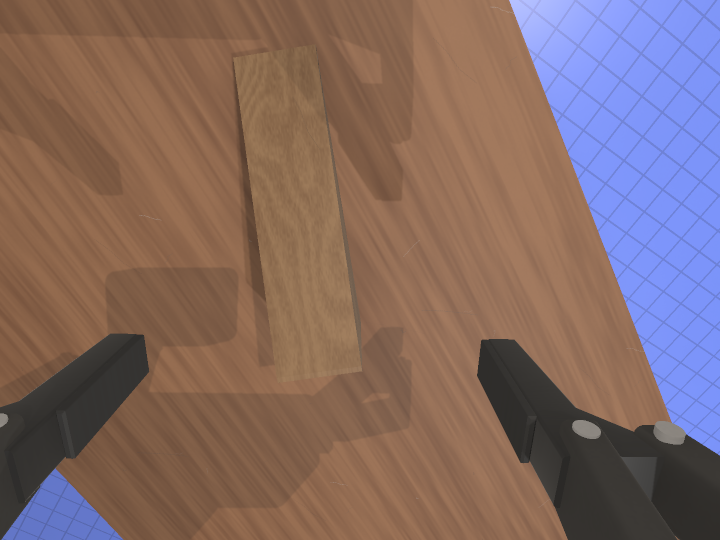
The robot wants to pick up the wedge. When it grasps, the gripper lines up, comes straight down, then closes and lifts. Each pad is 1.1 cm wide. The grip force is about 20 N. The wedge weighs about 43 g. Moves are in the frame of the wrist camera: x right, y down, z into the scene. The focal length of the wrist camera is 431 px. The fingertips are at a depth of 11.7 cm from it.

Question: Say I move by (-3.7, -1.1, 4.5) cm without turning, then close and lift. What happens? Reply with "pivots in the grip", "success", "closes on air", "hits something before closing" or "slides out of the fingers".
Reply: hits something before closing

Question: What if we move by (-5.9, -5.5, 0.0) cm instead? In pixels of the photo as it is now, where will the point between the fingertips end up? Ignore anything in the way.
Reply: (98, 153)

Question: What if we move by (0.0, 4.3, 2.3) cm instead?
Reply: (321, 471)
